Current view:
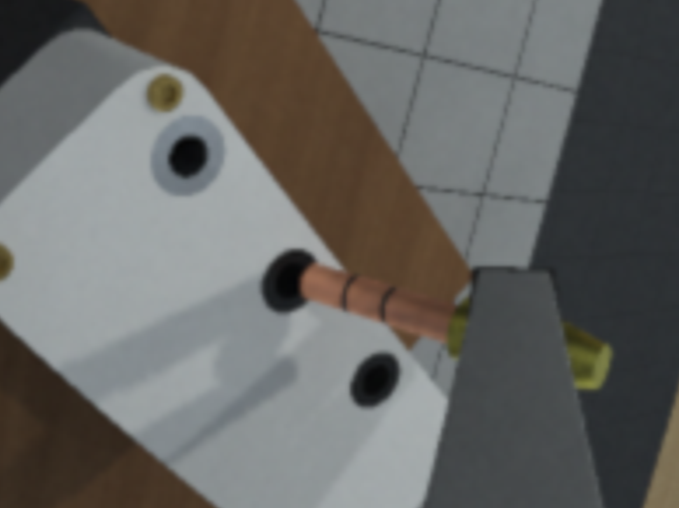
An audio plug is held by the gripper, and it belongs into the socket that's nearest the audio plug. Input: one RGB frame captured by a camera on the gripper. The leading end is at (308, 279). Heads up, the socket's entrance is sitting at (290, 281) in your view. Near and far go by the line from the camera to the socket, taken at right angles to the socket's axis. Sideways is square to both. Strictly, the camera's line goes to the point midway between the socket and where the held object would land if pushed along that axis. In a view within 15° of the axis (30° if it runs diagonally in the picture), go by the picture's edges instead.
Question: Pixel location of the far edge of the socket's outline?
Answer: (303, 289)
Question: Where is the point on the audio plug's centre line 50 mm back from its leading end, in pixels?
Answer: (580, 361)
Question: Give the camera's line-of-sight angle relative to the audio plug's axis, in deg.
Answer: 57°
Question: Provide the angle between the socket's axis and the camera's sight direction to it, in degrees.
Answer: 39°
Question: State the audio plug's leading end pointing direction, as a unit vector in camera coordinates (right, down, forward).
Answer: [-0.88, -0.19, 0.44]
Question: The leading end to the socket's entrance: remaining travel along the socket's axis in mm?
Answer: 2.3 mm
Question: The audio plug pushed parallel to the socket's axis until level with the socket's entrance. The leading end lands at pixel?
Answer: (301, 275)
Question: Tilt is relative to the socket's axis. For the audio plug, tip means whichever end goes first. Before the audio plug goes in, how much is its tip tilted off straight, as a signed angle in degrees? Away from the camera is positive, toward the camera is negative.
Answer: -15°
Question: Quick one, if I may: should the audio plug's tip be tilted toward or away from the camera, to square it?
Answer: Away
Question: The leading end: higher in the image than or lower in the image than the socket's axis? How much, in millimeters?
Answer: higher, 1.8 mm
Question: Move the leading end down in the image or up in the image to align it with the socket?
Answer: down
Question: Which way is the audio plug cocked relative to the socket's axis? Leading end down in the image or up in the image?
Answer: down
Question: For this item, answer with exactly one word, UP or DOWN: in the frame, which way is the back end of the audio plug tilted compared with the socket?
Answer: UP
